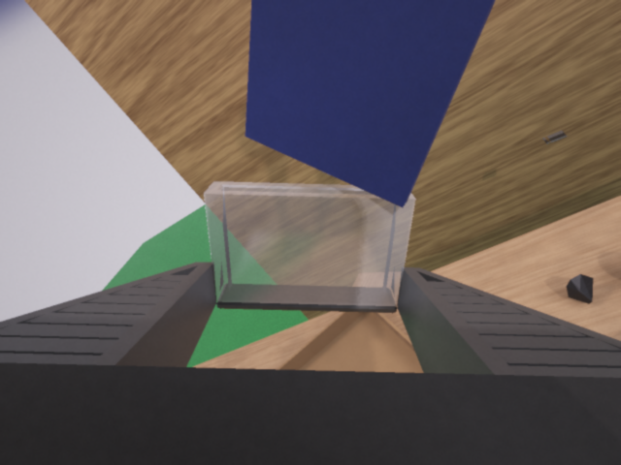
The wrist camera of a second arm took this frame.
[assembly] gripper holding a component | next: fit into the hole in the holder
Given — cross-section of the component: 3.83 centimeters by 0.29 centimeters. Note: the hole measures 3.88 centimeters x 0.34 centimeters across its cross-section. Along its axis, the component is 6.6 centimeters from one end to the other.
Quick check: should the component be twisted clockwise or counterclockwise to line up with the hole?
counterclockwise
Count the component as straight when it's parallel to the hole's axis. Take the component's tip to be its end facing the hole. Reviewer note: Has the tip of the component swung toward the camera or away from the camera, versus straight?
The tip has swung 15° away from the camera.
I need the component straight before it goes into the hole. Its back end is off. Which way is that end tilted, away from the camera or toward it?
Toward the camera.
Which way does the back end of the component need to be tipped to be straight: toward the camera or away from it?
The back end needs to be tipped away from the camera.
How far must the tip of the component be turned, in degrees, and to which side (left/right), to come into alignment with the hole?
9 degrees, right
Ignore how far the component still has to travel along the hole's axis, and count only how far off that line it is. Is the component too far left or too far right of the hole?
right
